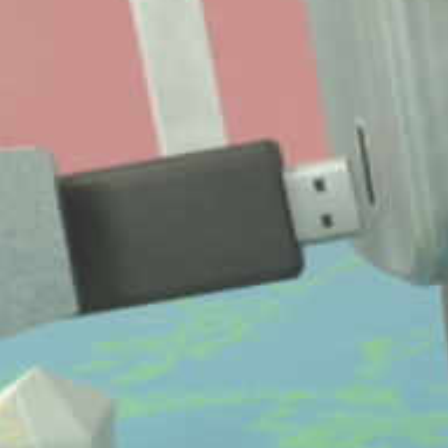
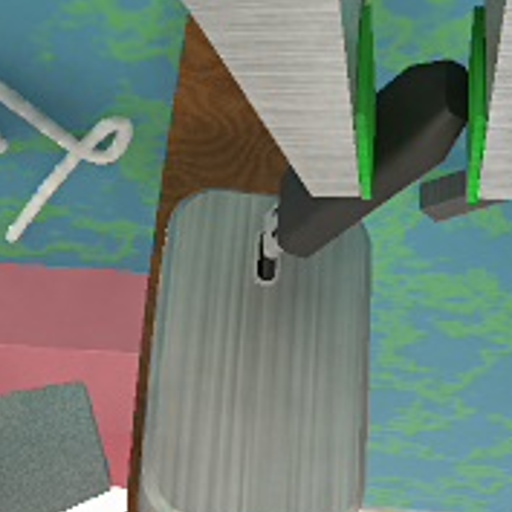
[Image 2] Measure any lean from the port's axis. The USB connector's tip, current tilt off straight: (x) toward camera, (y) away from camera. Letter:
x

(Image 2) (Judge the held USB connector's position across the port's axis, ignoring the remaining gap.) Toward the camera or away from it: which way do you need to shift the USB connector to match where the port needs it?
Toward

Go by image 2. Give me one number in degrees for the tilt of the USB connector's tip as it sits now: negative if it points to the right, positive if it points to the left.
+19°

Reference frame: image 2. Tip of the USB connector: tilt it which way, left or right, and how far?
19° to the right

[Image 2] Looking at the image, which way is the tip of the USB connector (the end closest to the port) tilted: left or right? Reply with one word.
left
